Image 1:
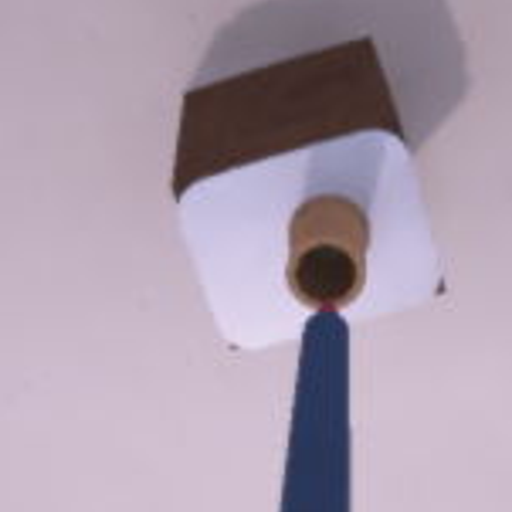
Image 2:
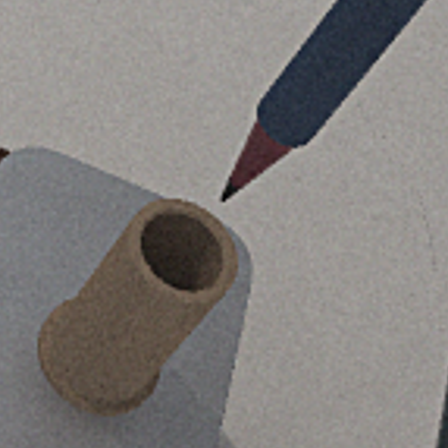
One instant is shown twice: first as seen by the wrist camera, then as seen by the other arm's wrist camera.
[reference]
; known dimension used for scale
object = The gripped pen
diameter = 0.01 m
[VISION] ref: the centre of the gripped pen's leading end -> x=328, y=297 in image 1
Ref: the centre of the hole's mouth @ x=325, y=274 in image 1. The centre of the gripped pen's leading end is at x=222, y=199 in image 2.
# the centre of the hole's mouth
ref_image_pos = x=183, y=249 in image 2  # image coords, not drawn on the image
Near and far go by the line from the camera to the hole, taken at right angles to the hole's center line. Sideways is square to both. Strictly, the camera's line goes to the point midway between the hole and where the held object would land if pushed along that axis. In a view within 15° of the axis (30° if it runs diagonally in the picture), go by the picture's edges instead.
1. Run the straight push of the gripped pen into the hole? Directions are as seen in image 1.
Yes. It's lined up and straight, so push it straight in.
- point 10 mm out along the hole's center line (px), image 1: x=324, y=285
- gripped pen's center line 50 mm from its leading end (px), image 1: x=322, y=383
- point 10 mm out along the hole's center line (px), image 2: x=207, y=220
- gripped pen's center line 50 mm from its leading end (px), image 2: x=364, y=21
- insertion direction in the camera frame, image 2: [-0.33, 0.47, 0.82]
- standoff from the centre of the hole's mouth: 18.2 mm
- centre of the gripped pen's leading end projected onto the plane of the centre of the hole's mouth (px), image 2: x=179, y=253
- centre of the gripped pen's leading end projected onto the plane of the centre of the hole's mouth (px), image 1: x=330, y=275
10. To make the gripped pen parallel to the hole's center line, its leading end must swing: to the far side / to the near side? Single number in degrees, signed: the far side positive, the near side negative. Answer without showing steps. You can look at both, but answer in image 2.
0.1
